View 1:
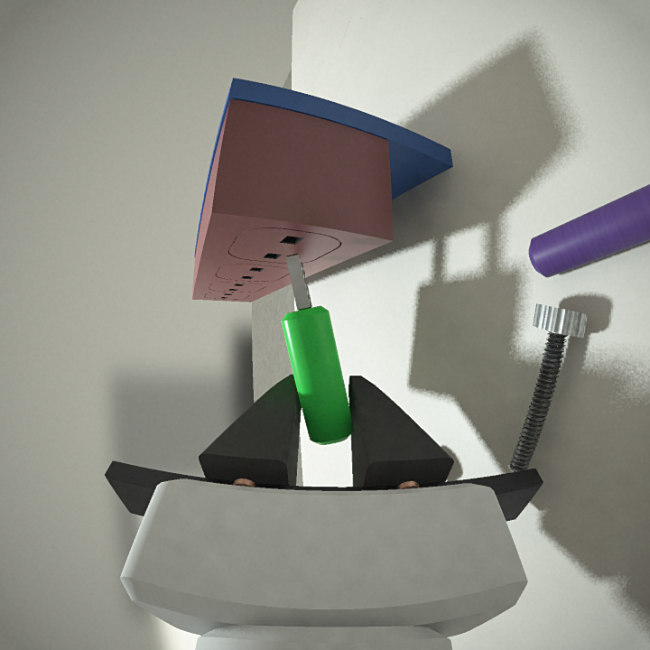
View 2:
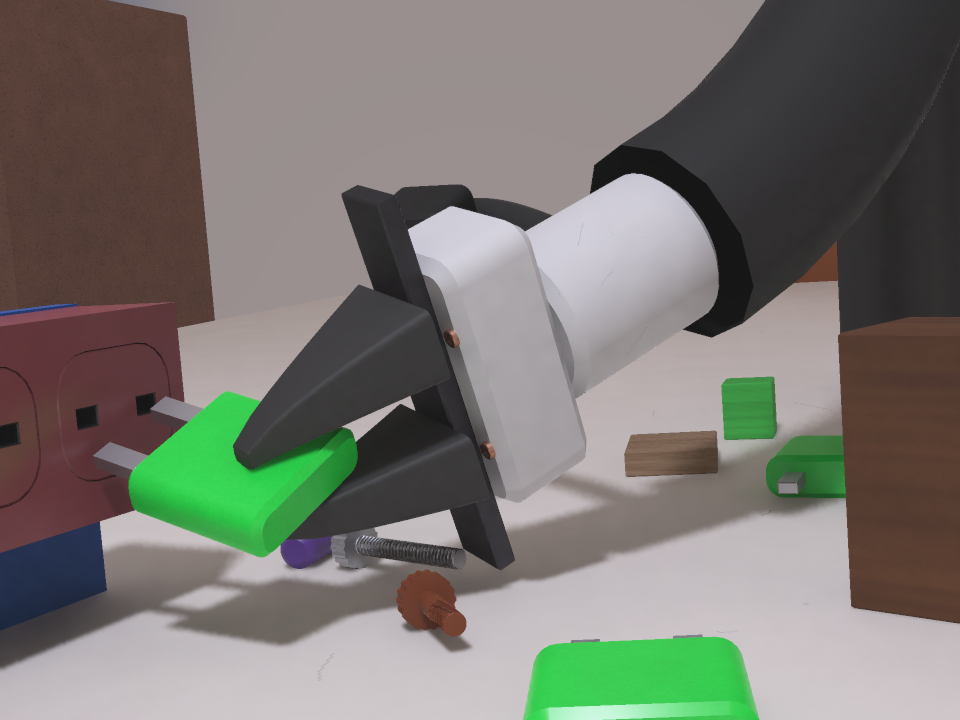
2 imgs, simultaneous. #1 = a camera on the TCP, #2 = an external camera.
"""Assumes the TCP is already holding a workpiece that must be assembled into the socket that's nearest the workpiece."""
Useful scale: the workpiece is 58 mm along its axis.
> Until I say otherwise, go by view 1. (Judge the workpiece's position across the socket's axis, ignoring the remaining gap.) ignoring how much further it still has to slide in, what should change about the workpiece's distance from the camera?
make it closer
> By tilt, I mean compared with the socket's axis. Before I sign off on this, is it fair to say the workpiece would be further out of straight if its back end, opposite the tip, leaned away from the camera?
Yes
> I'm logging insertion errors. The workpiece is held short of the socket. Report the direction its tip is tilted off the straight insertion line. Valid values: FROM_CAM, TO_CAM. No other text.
TO_CAM
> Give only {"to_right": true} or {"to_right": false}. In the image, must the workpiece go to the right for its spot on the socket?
{"to_right": false}
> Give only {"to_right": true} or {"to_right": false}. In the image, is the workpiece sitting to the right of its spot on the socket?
{"to_right": true}
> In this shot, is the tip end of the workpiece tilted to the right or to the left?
It's tilted to the left.
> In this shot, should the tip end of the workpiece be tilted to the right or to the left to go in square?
It should be tilted to the right.
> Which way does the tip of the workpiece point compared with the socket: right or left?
Left
